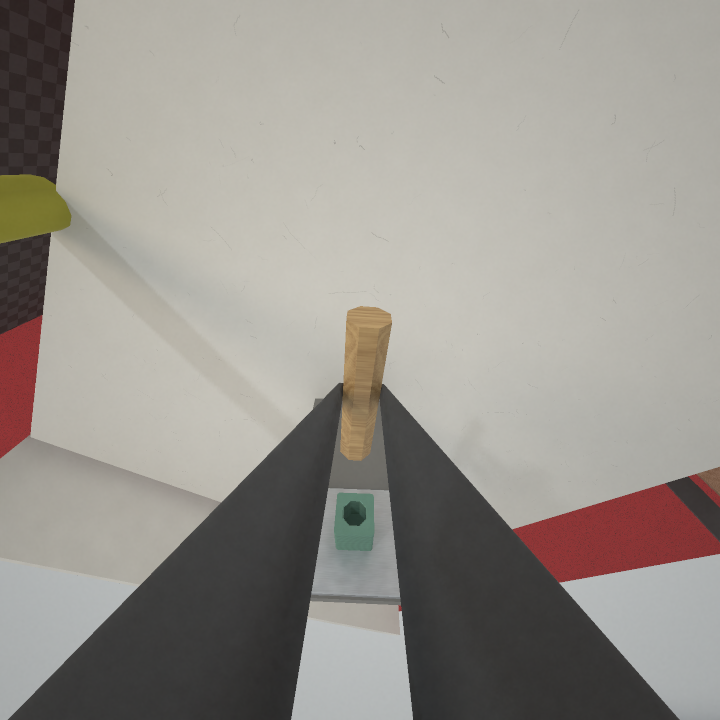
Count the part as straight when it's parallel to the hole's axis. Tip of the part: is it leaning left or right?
Left.

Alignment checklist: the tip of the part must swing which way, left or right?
right
